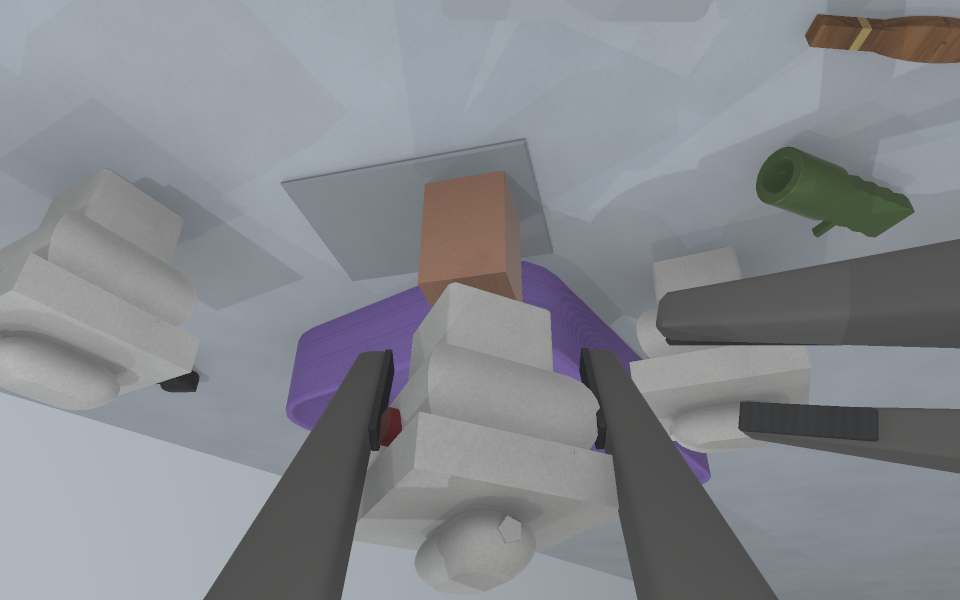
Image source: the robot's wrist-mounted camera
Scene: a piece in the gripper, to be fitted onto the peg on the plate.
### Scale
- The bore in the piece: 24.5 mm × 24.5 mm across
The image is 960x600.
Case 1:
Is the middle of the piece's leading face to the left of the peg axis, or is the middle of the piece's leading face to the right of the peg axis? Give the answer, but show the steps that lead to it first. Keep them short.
Leading end at (479, 324), peg at (472, 301)
Gap along the axis ≈ 9.7 mm
Pushed straight on, it lands at (480, 293)
Its miss has a component of 7.4 px to the right
Scale that way ≈ 3.61 px/mm
Offset = 7.4 / 3.61 = 2.0 mm
Answer: right
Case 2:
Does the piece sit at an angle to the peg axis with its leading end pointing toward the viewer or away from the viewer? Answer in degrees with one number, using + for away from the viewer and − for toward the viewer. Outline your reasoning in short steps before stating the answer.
Leading end at (479, 324)
50 mm back along its center line: (473, 513)
If it were straight, that would be at (478, 517)
The difference has a component of 3.9 px toward the viewer
At about 1.13 px/mm, that's 3.9 / 1.13 = 3.5 mm
Its rear end leans asin(3.5 / 50) = 4° that way, so its leading end points away from the viewer
Answer: 4
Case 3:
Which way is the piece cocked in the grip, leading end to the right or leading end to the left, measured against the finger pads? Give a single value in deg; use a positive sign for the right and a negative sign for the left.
2
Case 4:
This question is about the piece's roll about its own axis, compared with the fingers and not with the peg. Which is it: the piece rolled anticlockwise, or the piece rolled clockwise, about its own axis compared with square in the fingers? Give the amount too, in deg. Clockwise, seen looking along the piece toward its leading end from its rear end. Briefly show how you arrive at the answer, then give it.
Across its leading end, its midline runs from (429, 310) to (526, 337)
Square in the fingers, that would run from (426, 323) to (533, 325)
So it's rolled about 26° clockwise
Answer: 26° clockwise
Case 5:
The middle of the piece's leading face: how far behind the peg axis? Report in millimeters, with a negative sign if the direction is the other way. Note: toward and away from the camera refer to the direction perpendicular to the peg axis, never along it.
-4.0
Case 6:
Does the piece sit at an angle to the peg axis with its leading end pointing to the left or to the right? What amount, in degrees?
1° right
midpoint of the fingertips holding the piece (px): (486, 359)
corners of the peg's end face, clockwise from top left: (417, 283), (505, 271), (523, 318), (443, 327)
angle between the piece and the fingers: 22°
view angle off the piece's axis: 56°
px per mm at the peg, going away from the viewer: 1.9
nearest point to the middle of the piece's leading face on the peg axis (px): (472, 331)
